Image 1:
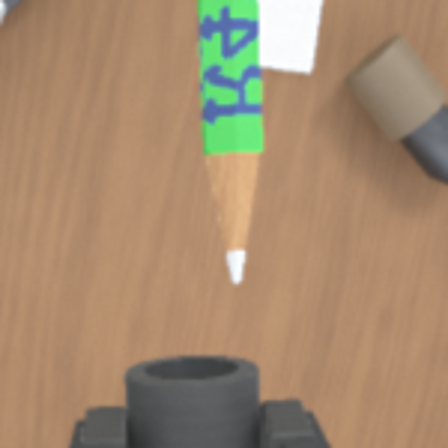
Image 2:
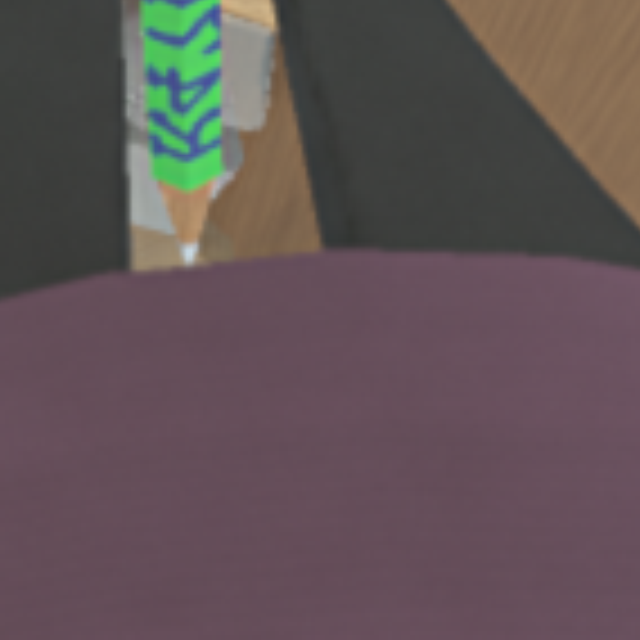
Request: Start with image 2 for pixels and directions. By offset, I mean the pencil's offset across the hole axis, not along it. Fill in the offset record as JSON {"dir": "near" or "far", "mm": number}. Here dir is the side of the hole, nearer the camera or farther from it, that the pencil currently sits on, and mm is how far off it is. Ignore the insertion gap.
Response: {"dir": "far", "mm": 8.4}

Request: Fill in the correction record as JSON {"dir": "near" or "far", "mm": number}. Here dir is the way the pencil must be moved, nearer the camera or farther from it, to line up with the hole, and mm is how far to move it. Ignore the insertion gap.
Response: {"dir": "near", "mm": 8.4}

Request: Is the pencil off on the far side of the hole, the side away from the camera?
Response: Yes

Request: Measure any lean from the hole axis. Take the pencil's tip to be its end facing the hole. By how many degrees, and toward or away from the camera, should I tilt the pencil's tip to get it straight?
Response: 3 degrees, away from the camera.

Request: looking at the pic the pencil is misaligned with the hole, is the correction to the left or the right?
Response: to the left
